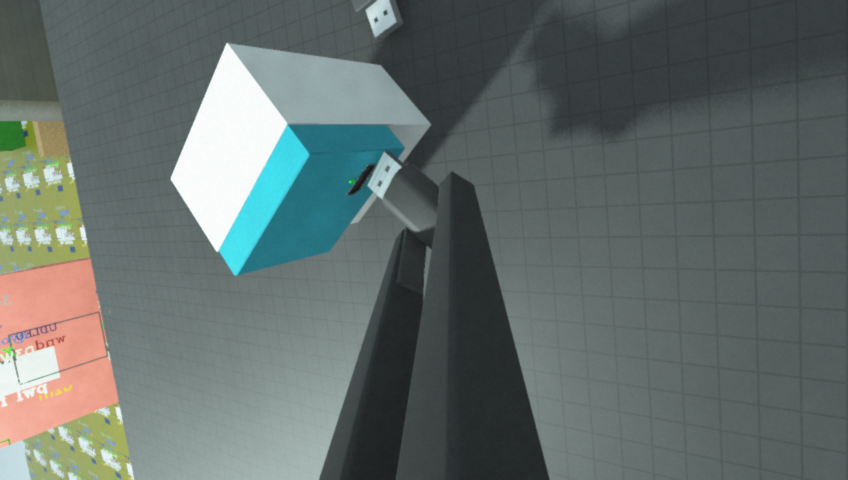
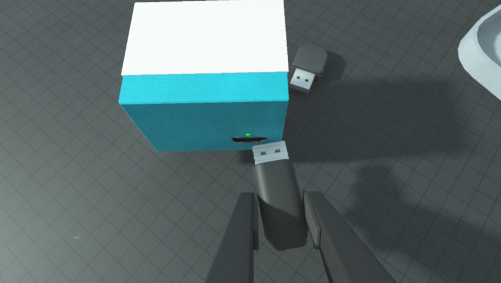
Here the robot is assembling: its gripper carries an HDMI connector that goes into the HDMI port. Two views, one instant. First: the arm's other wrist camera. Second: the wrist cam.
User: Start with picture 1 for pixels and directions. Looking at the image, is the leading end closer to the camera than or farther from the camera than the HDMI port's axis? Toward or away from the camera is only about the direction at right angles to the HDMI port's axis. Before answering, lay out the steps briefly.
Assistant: Picture 1: leading end at [379, 167], HDMI port at [362, 179]
Picture 2: leading end at [268, 144], HDMI port at [249, 139]
Let g be the gap along the axis, d the offset away from picture 1's camera, and s the offset to the right in picture 1
s ≈ 7.0 mm
In picture 1 it looks 0.3 mm out along the axis: 0.9 g + 0.43 d - 0.01 s = 0.3
In picture 2 it looks 8.3 mm across the axis (right is positive): -0.55 d + 0.83 s = 8.3
Solving: g = 2.6 mm, d = -4.5 mm
=> Closer

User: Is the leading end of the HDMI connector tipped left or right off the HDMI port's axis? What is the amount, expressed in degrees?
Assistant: 9 degrees left

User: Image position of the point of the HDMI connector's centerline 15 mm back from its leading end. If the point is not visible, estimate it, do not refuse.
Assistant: [409, 195]

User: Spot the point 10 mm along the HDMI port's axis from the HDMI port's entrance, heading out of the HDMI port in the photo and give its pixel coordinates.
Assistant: [378, 201]

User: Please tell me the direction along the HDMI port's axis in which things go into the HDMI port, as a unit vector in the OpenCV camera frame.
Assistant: [-0.59, -0.76, 0.27]

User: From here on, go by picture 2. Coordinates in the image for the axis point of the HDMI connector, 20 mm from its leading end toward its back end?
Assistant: [277, 189]

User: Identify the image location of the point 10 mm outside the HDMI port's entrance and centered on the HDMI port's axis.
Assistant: [249, 161]

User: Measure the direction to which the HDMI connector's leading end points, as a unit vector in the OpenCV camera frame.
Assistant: [-0.17, -0.91, 0.37]

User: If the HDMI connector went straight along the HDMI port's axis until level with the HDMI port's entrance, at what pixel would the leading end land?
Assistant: [268, 139]

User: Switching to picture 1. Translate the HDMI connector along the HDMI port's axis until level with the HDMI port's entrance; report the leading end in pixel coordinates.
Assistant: [375, 162]
